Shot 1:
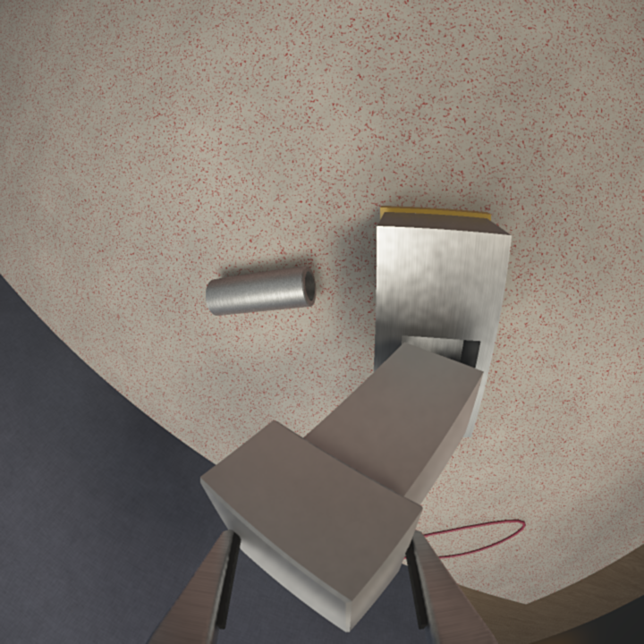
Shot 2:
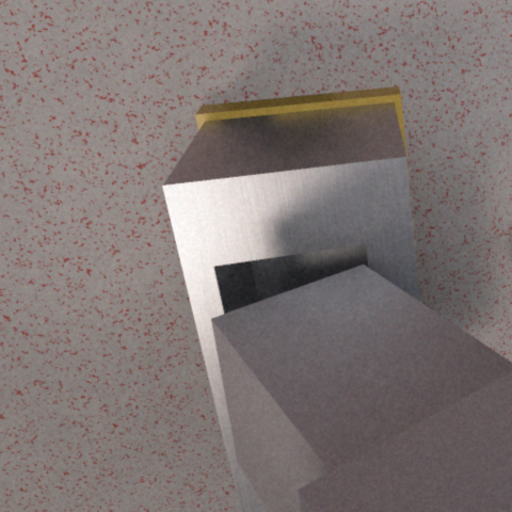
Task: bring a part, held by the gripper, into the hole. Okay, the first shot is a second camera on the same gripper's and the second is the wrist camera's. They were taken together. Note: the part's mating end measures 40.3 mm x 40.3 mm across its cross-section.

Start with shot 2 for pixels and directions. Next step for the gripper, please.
Tilt the part's back end 25 deg left and 12 deg to the far side, pivoting on its tip. Move the part 1.2 mm left and 1.2 mm to the near side. Then push it straight in.
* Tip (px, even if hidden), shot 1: (437, 388)
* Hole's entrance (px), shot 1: (437, 372)
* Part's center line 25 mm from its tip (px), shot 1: (413, 420)
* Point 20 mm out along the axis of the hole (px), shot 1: (439, 395)
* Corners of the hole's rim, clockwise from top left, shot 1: (402, 335), (480, 341), (467, 404), (396, 399)
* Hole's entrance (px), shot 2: (301, 316)
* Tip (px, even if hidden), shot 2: (301, 357)
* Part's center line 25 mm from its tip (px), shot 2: (343, 400)
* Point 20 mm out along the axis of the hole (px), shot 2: (296, 361)
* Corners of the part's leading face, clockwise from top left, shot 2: (214, 319), (359, 267), (374, 388), (238, 455)
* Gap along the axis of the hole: 16.7 mm
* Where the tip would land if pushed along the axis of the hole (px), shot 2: (305, 320)
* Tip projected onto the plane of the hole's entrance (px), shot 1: (435, 370)
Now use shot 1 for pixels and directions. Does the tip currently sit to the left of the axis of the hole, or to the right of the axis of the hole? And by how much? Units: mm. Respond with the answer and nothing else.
0.5 mm left
